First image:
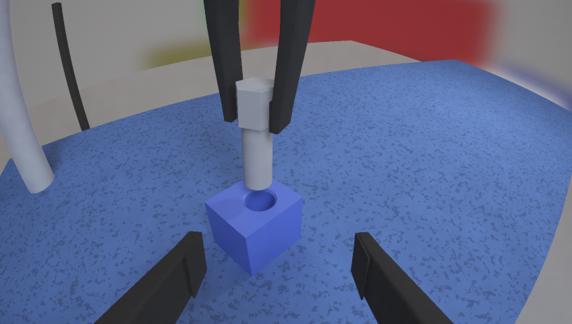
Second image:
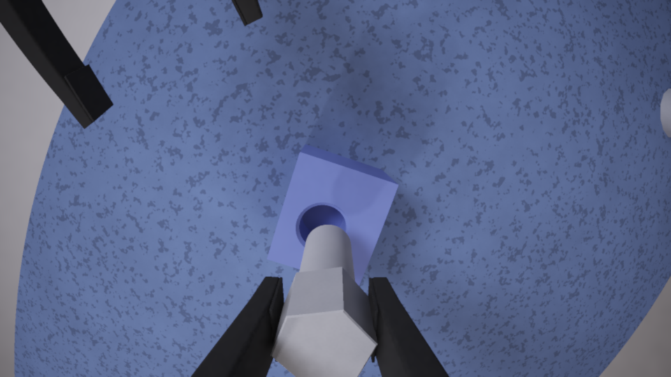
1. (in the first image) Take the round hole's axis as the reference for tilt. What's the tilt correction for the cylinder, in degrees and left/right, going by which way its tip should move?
2° right
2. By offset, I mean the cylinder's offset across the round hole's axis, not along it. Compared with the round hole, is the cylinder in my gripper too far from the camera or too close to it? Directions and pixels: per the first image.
It's too far from the camera.
